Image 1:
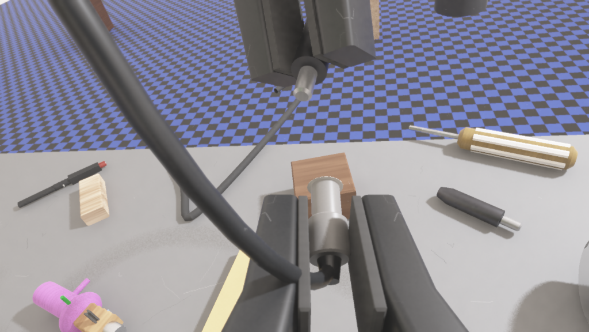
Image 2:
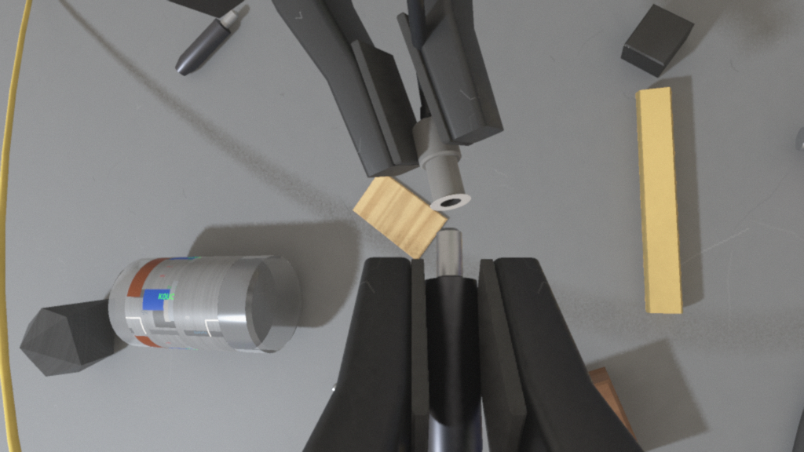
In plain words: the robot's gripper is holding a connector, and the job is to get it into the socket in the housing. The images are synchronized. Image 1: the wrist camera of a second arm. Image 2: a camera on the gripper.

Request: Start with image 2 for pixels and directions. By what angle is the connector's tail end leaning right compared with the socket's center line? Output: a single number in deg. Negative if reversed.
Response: -11.5
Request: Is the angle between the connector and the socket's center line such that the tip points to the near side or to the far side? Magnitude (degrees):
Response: 1.2° to the near side
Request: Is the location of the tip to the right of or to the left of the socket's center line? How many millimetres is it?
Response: 1.9 mm left
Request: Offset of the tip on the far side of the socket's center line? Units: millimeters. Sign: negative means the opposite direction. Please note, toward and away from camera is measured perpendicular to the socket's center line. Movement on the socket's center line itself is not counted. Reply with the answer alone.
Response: -25.1
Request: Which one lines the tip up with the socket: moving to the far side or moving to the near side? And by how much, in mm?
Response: 25.1 mm to the far side
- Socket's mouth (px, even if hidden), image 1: (325, 187)
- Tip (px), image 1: (301, 96)
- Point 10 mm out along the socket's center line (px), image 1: (323, 162)
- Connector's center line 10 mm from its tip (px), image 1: (308, 73)
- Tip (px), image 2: (449, 229)
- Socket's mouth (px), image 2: (450, 202)
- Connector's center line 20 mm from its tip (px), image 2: (450, 325)
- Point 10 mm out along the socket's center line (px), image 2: (458, 237)
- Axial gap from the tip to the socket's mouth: 14.8 mm
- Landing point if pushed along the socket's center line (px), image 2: (434, 167)
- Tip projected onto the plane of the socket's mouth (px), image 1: (302, 134)
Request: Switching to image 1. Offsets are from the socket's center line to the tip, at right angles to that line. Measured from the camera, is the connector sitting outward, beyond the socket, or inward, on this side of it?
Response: Inward
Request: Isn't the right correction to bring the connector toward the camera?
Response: No
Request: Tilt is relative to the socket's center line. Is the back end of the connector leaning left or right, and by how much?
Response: Right, 11.4°
